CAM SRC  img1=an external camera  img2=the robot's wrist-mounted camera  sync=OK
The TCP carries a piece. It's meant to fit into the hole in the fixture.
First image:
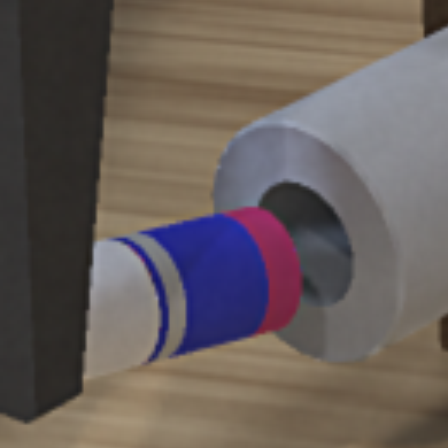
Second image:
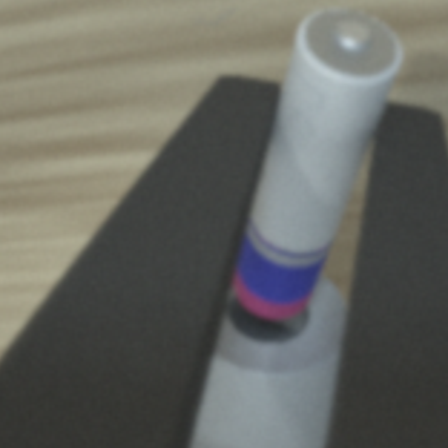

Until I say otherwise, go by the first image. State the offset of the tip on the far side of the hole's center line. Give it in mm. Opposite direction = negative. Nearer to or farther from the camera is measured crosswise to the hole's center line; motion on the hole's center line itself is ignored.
0.3
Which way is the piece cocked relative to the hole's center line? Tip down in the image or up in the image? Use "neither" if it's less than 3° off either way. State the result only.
down
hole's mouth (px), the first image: (304, 244)
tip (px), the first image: (264, 268)
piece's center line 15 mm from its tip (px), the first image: (122, 302)
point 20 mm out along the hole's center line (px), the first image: (138, 332)
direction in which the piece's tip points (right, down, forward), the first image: [0.74, -0.28, 0.62]
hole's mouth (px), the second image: (268, 311)
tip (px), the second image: (272, 286)
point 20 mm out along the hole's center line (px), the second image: (281, 202)
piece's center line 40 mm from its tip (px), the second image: (342, 70)
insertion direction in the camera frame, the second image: [-0.13, 0.78, 0.62]
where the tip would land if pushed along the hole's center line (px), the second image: (270, 310)
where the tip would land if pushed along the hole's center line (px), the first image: (303, 247)
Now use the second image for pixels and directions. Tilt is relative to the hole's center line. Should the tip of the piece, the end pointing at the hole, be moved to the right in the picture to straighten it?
Yes
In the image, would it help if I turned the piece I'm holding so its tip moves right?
Yes
